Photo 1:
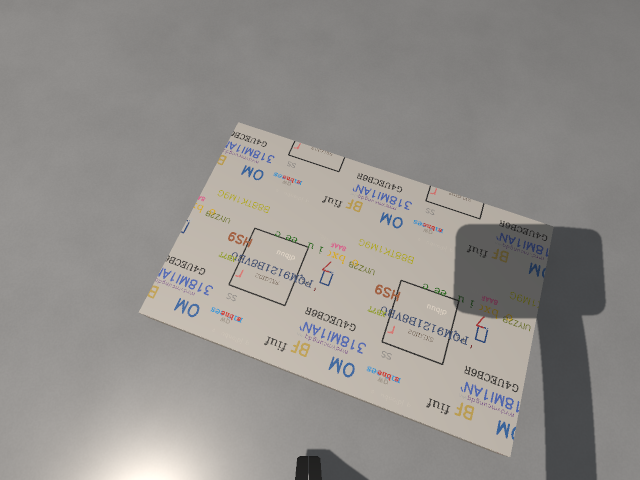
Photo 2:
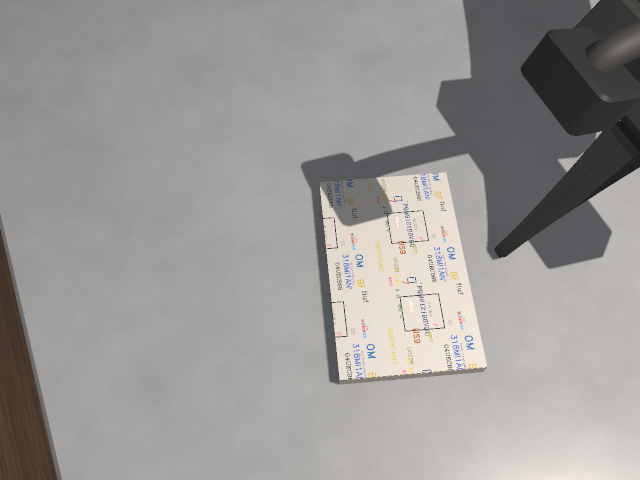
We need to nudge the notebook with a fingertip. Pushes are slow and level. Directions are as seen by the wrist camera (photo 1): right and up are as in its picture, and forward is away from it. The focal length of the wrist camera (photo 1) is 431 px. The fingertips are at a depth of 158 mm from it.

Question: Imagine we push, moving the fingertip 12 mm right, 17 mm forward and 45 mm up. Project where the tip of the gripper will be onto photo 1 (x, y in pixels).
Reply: (339, 327)

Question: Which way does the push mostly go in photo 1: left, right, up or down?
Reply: up

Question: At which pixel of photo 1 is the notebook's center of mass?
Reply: (354, 271)

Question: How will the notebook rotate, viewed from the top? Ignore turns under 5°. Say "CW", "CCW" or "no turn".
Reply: no turn
